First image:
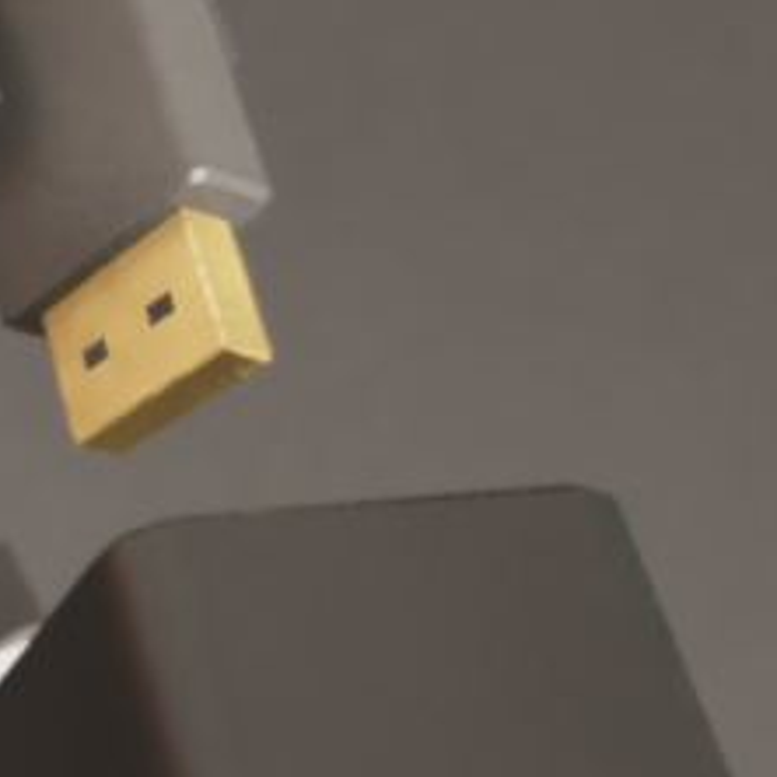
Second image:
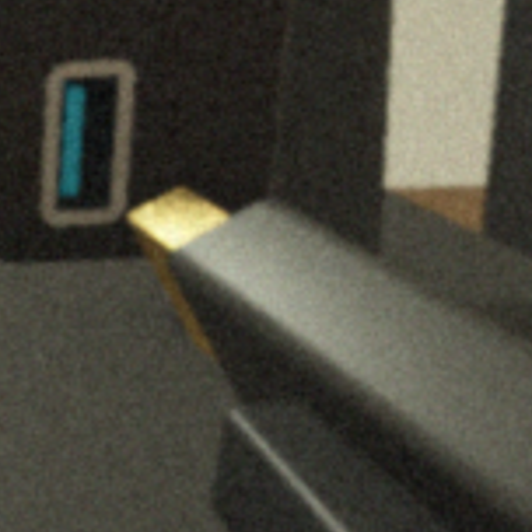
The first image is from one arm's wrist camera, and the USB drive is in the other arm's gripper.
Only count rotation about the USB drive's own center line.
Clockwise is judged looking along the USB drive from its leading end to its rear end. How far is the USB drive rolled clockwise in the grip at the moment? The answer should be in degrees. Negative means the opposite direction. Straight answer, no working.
28.4
